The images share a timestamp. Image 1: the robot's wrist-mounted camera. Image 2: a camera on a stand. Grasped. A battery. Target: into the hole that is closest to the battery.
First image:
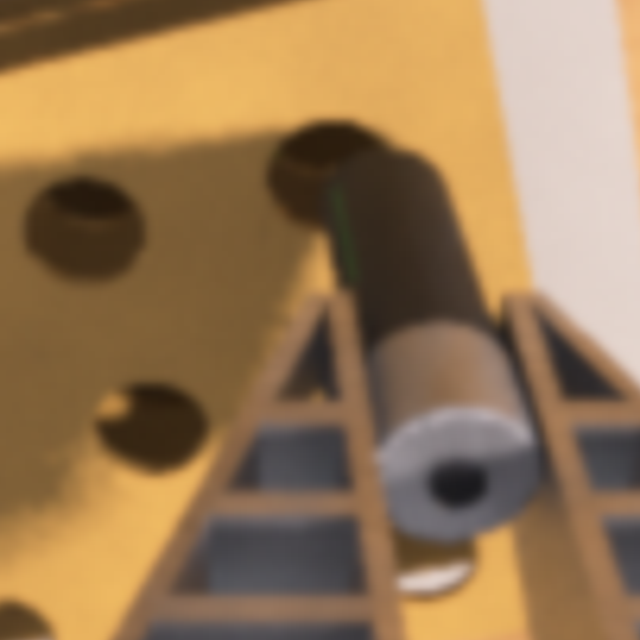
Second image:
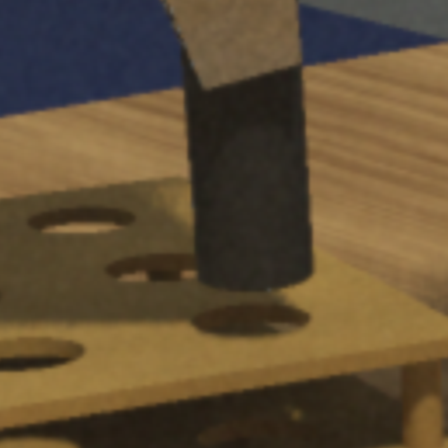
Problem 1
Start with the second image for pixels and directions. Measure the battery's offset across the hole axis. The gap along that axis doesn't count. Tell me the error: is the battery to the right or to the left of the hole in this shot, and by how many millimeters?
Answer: To the right, 0.9 millimeters
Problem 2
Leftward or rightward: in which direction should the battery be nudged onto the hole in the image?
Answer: Leftward
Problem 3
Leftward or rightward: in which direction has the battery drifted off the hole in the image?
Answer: Rightward
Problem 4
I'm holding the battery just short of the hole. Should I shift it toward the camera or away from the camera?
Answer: I should shift it away from the camera.
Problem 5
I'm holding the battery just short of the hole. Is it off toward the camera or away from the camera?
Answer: It's off toward the camera.
